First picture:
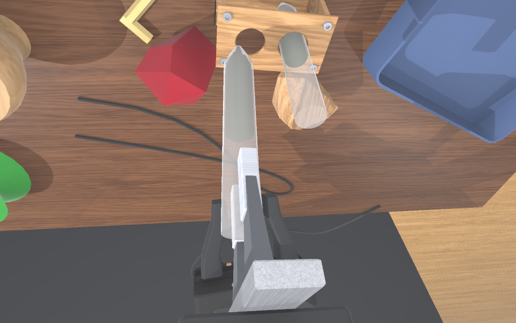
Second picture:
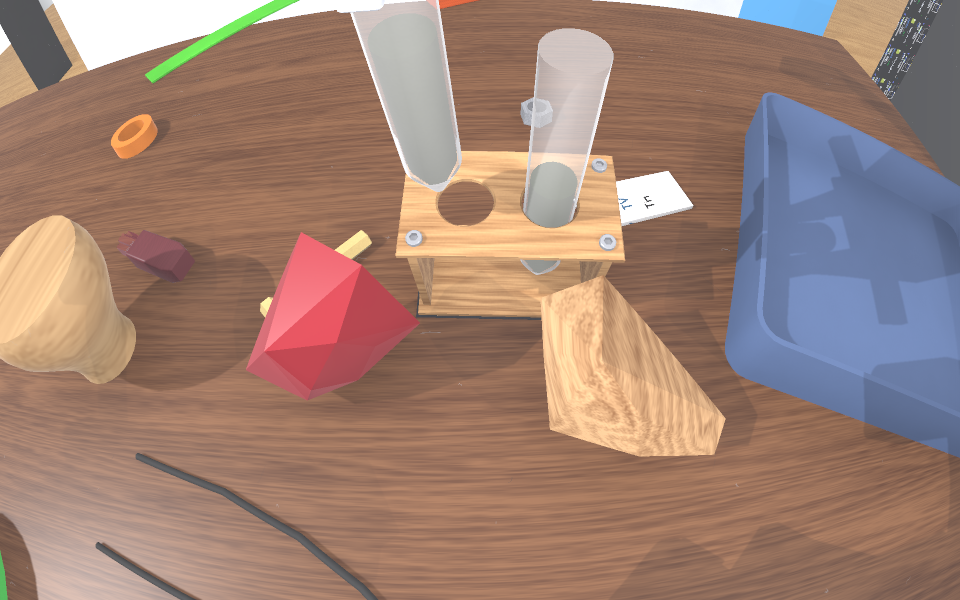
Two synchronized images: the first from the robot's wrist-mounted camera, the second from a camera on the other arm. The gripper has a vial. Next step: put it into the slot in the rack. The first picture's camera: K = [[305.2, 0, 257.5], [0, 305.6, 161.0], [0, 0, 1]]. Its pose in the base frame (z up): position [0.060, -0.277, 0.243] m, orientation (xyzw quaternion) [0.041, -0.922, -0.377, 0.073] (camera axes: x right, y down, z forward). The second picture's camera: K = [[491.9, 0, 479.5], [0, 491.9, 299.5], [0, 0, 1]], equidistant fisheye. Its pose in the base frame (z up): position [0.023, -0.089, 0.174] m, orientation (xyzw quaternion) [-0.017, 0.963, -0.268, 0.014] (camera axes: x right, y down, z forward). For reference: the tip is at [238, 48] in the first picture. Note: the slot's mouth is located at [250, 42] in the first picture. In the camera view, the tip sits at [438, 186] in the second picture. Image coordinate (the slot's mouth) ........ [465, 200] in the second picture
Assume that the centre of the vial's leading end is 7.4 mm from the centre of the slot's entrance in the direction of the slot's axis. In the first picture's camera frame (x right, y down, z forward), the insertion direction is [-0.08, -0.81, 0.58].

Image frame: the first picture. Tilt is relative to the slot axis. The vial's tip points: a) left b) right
b

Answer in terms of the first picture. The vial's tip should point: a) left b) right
a

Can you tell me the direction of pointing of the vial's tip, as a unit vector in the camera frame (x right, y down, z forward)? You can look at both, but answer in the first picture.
[-0.05, -0.86, 0.52]

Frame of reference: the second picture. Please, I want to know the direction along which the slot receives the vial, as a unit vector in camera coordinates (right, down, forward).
[0.02, 0.37, 0.93]

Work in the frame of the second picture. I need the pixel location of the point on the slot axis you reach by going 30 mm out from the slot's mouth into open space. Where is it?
[460, 140]

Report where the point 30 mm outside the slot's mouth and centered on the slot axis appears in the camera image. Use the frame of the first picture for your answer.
[254, 73]

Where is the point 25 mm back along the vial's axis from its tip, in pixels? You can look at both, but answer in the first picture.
[238, 77]

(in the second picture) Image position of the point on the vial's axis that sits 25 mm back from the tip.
[427, 140]

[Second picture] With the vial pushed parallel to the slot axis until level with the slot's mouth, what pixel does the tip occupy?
[441, 199]

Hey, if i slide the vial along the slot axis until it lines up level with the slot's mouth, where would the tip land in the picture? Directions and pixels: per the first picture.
[237, 41]

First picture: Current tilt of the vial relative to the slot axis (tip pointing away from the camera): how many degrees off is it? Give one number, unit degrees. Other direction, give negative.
-5

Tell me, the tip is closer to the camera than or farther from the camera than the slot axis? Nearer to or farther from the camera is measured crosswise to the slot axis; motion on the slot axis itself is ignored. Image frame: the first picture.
Closer

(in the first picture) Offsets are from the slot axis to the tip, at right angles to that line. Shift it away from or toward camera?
Away

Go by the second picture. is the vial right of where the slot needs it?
no

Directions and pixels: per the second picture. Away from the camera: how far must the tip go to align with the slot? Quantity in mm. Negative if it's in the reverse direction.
-1.8

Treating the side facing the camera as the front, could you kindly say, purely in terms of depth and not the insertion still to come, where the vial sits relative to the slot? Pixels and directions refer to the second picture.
Behind it
